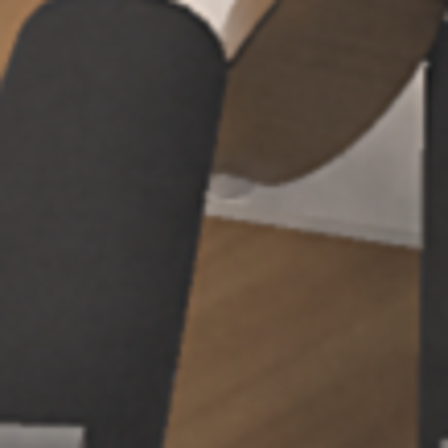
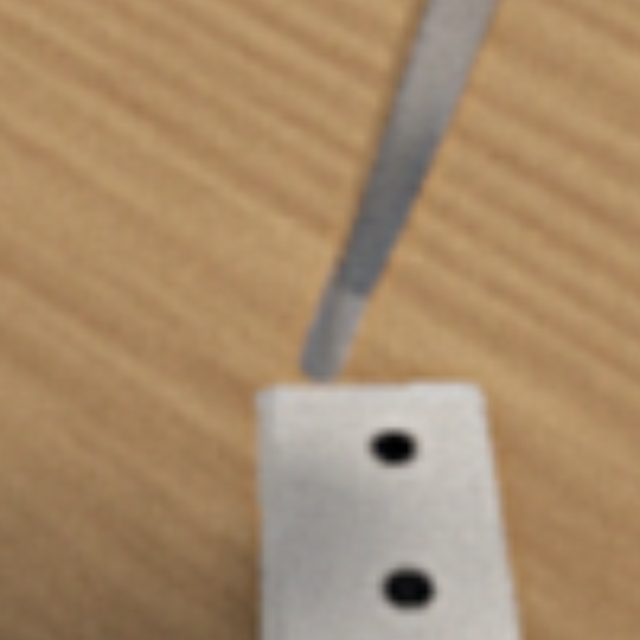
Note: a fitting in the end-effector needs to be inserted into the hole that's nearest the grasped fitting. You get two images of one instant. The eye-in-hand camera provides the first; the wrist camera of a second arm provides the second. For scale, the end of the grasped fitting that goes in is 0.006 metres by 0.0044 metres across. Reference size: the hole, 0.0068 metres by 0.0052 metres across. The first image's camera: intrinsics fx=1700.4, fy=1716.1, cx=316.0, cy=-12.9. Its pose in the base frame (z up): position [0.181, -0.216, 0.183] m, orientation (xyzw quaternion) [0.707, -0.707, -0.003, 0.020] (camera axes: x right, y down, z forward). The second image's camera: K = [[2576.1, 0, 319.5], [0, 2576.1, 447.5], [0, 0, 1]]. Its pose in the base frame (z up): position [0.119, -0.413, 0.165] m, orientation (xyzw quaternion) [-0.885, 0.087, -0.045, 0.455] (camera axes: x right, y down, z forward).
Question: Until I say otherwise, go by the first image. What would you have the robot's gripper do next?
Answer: Tilt the fitting's rear end 6.8° left and 15.2° down in the image, pivoting on its tip. Turn it 3.9° counterclockwise, as seen from its rear end. Shift the fitting 0.5 mm right and 7.4 mm up in the image. Then guide it straight in.
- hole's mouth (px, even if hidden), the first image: (234, 83)
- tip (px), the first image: (225, 174)
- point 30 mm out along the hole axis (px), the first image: (224, 117)
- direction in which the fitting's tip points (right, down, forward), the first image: [-0.14, 0.23, 0.96]
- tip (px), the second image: (319, 366)
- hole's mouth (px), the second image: (393, 447)
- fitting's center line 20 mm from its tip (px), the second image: (380, 199)
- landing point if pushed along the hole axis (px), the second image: (319, 453)
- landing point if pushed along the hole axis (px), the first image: (228, 159)
